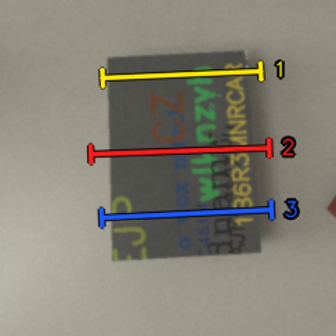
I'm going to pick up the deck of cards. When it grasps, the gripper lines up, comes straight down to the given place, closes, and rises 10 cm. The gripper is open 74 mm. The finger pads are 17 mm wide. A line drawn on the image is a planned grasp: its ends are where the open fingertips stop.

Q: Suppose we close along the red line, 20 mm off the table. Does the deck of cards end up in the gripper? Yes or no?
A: No
